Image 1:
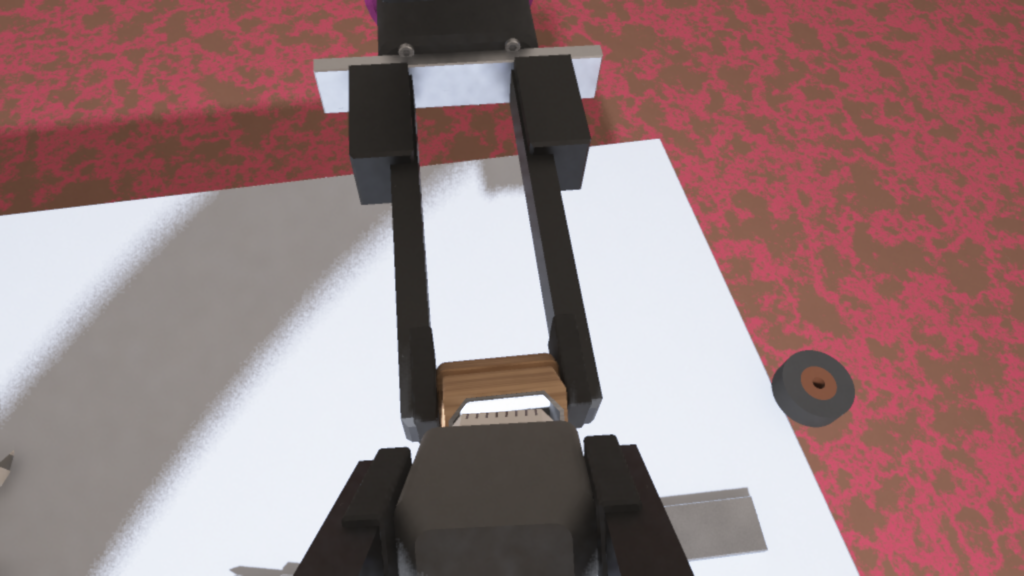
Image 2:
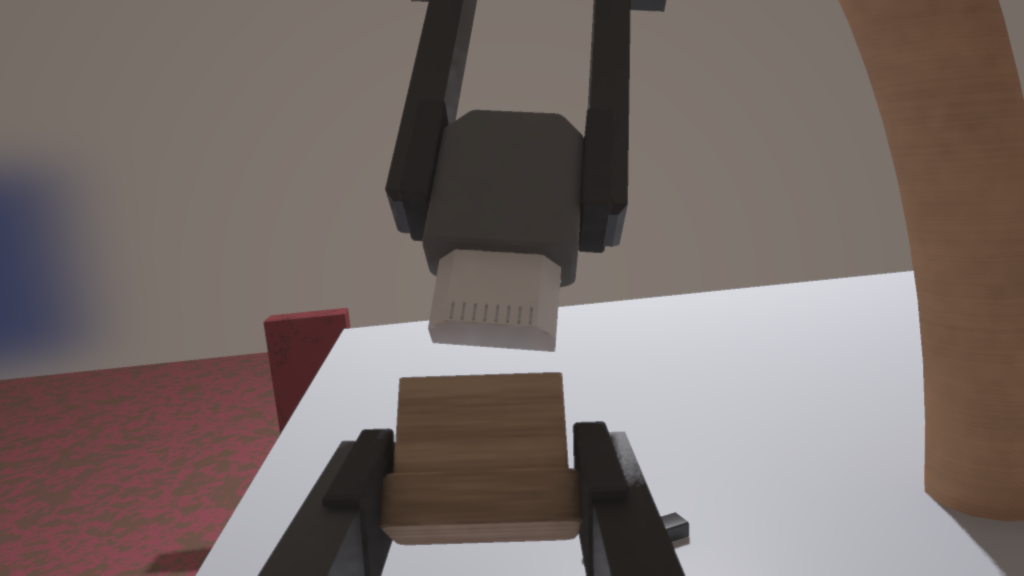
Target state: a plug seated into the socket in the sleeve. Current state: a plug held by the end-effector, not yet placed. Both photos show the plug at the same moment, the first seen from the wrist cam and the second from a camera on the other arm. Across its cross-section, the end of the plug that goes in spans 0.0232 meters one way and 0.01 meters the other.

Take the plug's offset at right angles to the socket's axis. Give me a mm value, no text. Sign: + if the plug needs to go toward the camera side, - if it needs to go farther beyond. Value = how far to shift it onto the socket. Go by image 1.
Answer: -1.4
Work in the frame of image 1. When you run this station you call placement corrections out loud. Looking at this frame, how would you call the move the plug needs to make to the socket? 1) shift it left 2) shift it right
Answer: 2
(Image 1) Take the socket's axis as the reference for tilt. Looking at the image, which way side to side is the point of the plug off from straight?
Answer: Right
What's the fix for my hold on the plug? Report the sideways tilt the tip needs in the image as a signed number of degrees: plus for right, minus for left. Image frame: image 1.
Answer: -7°
